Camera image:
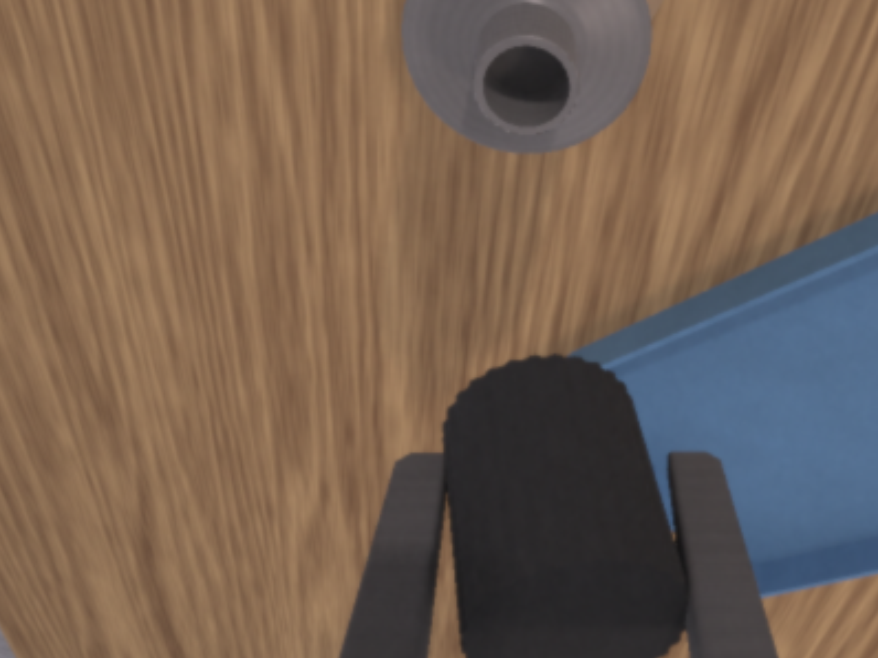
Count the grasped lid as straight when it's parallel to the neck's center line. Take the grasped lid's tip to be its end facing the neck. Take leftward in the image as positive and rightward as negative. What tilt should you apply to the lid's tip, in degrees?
-8°

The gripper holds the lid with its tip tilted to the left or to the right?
The tip is tilted to the left.

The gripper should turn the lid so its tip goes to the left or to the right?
So the tip goes to the right.

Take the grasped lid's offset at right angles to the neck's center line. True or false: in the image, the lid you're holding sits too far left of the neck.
False

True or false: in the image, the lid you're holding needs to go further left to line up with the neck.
True

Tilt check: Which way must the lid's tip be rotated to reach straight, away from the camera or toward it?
The tip must be rotated 3° away from the camera.

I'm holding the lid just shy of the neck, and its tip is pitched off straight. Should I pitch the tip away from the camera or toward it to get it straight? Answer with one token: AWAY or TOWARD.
AWAY

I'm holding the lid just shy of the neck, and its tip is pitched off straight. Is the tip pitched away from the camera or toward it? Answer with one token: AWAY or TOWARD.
TOWARD

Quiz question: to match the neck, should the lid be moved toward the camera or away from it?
Toward it

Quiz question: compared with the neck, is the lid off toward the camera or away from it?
Away from it

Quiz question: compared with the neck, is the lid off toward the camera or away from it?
Away from it
